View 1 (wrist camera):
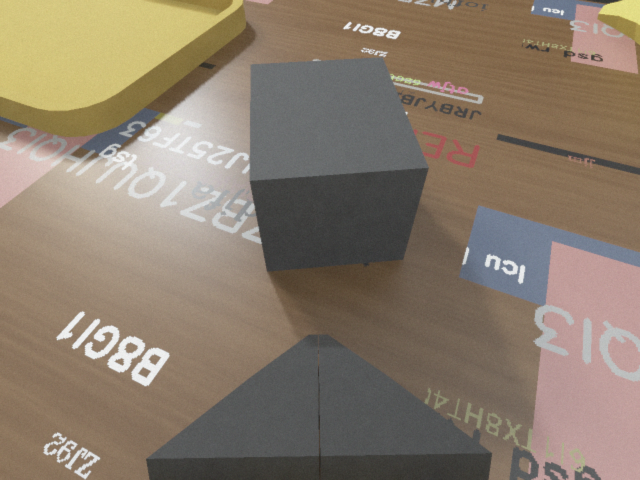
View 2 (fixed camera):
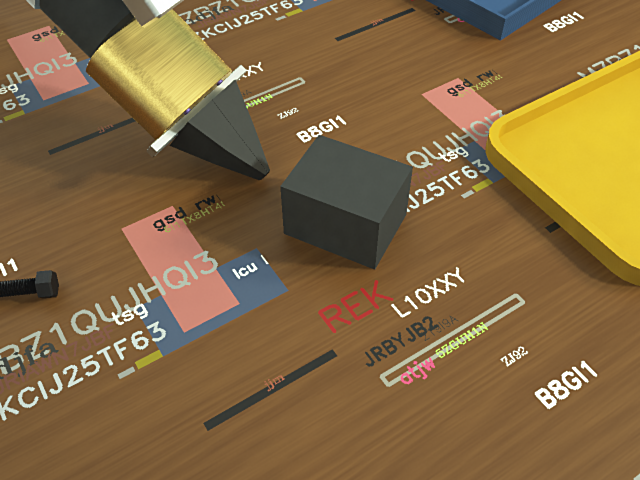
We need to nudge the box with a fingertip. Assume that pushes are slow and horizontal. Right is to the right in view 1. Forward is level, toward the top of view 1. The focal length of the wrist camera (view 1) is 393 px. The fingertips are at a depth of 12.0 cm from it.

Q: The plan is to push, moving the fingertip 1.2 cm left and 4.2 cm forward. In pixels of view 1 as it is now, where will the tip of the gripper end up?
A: [287, 240]

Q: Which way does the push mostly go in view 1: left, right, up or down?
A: up

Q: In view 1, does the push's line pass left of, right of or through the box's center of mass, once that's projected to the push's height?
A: Left of it

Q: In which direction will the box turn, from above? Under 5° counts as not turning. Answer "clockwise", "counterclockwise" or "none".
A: clockwise

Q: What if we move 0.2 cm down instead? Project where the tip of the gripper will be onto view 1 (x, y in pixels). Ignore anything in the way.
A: [318, 350]

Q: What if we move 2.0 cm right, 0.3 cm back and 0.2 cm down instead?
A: [382, 360]
